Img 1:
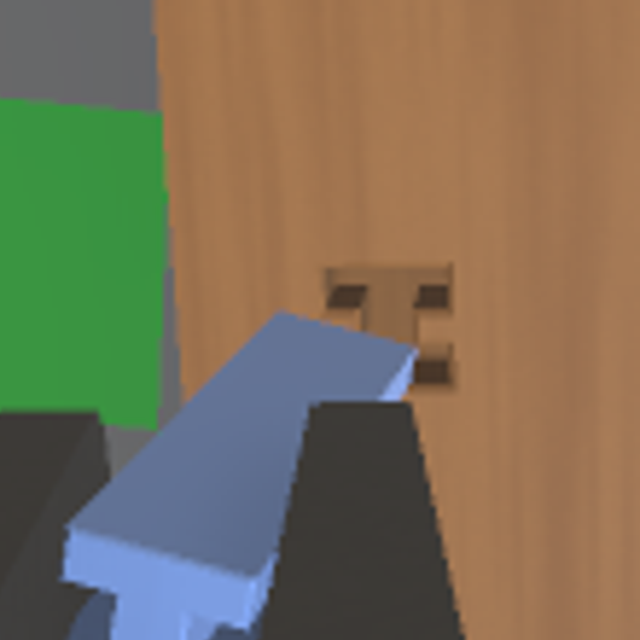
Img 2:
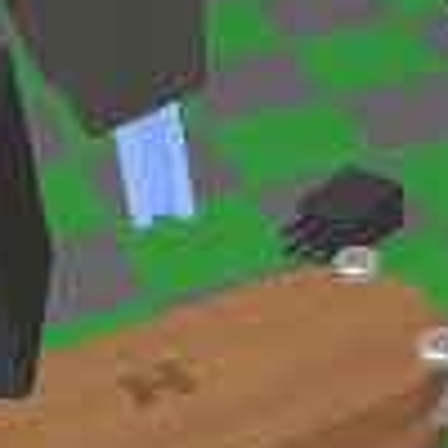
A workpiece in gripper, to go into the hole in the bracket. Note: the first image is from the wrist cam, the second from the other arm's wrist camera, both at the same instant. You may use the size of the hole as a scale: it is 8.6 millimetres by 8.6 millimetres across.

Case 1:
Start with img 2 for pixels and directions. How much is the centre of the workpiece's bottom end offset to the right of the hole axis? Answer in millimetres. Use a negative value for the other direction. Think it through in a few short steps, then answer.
Leading end at (161, 210), hole at (157, 380)
Gap along the axis ≈ 26.7 mm
Pushed straight in, it lands at (181, 370)
Its miss has a component of 25.3 px to the right
Scale that way ≈ 7.12 px/mm
Offset = 25.3 / 7.12 = 3.6 mm
Answer: +3.6

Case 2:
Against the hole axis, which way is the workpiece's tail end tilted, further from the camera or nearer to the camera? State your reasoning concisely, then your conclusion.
If it were straight, the workpiece would be seen about 58° from end-on
It's seen about 65° from end-on
Its tail end leans 65 - 58 = 7° further from the camera, so its leading end points nearer to the camera
Answer: Further

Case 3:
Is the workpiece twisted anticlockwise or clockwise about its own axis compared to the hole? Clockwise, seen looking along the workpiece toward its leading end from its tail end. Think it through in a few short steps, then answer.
Across its leading end, its midline runs from (131, 216) to (190, 204)
Matched to the hole, that would run from (133, 219) to (188, 201)
So it's rolled about 14° clockwise
Answer: Clockwise

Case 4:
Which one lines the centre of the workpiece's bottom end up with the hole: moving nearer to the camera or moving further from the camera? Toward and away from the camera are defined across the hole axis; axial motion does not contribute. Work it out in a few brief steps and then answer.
Img 2: leading end at (161, 210), hole at (157, 380)
Img 1: leading end at (334, 393), hole at (386, 329)
Let g be the gap along the axis, d the offset away from img 2's camera, and s the offset to the right in img 2
s ≈ 3.6 mm
In img 2 it looks 22.1 mm out along the axis: 0.8 g + 0.61 d - 0.01 s = 22.1
In img 1 it looks -1.6 mm across the axis (right is positive): -1.0 d - 0.02 s = -1.6
Solving: g = 26.5 mm, d = 1.5 mm
Answer: Nearer

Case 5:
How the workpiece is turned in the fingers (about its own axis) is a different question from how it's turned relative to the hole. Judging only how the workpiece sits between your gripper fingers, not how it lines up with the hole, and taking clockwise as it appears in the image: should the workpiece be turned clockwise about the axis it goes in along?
No

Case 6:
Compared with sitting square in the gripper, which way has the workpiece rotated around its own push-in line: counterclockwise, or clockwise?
It has rotated clockwise, by 14 degrees.
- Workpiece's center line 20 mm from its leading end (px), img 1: (233, 524)
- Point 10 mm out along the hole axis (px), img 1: (372, 371)
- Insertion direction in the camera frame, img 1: [0.05, -0.31, 0.95]
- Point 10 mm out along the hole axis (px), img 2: (149, 322)
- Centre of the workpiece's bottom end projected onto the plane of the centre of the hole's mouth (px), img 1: (379, 275)
